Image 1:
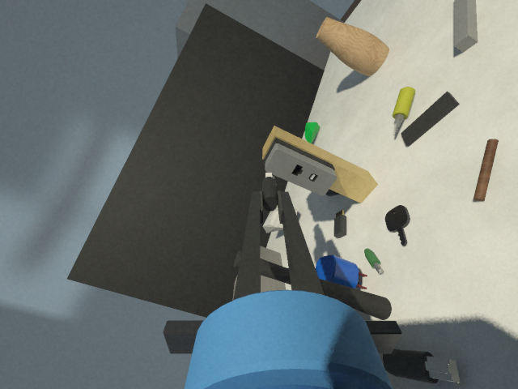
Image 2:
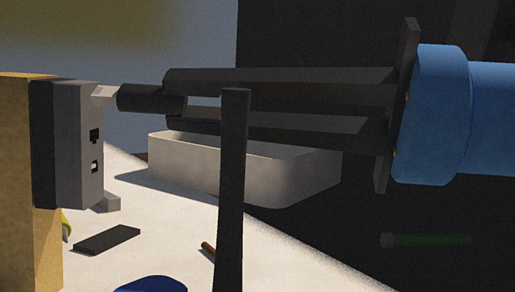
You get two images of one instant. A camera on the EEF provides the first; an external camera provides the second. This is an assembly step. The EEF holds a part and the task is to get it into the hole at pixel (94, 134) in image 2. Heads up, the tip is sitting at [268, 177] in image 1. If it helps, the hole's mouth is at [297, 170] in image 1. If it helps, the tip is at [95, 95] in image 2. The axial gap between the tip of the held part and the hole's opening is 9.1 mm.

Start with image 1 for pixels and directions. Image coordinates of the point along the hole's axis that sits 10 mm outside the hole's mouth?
[298, 174]
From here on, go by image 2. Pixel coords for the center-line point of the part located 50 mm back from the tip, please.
[183, 101]
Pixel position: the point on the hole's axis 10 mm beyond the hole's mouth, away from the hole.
[110, 136]
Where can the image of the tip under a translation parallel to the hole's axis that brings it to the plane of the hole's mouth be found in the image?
[79, 94]
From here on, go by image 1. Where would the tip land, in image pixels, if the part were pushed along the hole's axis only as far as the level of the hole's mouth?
[268, 173]
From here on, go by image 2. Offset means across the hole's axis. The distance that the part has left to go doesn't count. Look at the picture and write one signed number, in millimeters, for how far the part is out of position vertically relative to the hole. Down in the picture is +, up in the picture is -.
-22.4 mm
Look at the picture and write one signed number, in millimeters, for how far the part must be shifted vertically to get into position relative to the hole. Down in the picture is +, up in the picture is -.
+22.4 mm
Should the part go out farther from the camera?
Yes
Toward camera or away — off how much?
20.5 mm toward the camera.
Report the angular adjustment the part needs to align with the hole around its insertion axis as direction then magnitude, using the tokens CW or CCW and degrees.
CW 25
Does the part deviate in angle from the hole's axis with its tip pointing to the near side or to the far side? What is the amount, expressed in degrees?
Near side, 4°
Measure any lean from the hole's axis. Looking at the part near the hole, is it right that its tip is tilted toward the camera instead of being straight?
Yes
